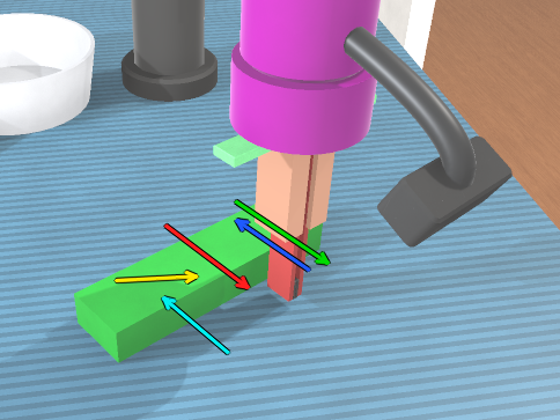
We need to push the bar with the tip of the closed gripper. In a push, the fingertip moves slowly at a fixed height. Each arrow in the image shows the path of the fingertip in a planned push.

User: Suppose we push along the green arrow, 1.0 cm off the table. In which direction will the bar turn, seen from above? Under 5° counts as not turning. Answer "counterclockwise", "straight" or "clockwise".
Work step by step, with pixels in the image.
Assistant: The push goes from (236, 201) to (327, 262).
In the image, it goes mostly right.
The center of mass is at (205, 269).
The push's line passes above the center of mass.
Pushing right, above the center of mass, turns it clockwise.
Answer: clockwise
